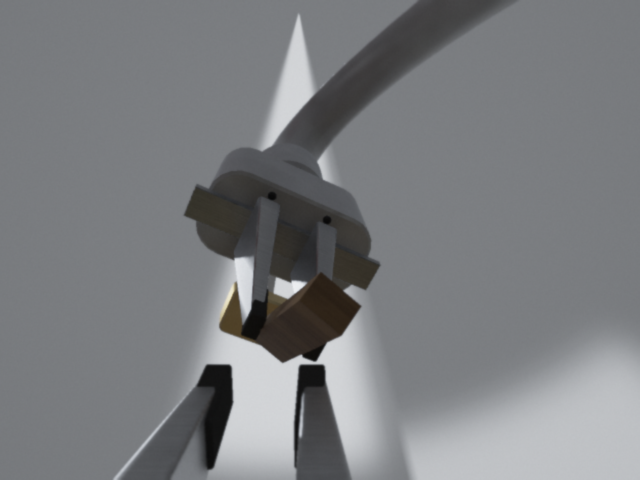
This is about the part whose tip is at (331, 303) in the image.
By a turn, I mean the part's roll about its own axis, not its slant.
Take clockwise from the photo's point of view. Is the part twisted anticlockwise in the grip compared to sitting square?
No
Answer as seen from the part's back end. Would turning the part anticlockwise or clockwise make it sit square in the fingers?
Clockwise
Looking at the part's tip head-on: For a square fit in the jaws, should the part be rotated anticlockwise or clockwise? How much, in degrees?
20° anticlockwise
